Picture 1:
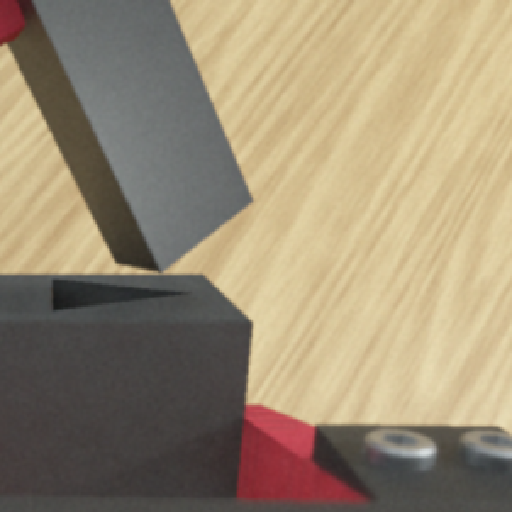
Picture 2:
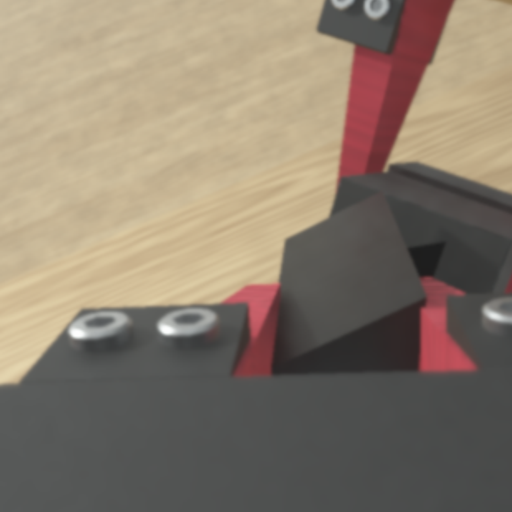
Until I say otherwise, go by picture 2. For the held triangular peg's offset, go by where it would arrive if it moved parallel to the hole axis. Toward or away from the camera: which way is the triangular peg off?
Away from the camera
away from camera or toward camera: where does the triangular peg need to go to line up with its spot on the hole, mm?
toward camera, 3.3 mm
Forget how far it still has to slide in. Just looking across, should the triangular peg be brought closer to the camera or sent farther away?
closer
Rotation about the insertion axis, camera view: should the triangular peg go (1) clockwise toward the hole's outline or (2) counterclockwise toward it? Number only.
1
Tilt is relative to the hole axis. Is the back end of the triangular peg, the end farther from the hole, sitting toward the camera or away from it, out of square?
Toward the camera
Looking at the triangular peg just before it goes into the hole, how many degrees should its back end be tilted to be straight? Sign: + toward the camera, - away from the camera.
-21°
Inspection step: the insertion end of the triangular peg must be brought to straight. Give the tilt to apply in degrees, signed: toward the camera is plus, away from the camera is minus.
21°
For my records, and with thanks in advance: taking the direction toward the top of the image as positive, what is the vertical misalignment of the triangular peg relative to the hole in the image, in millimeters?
+11.8 mm
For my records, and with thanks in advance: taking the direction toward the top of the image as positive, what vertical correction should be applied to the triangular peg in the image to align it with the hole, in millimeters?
-11.8 mm
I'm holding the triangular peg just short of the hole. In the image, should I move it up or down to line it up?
down
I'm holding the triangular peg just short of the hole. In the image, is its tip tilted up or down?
Up
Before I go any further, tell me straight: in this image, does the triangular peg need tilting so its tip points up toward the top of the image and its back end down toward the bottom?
No
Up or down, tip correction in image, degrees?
Down 18°
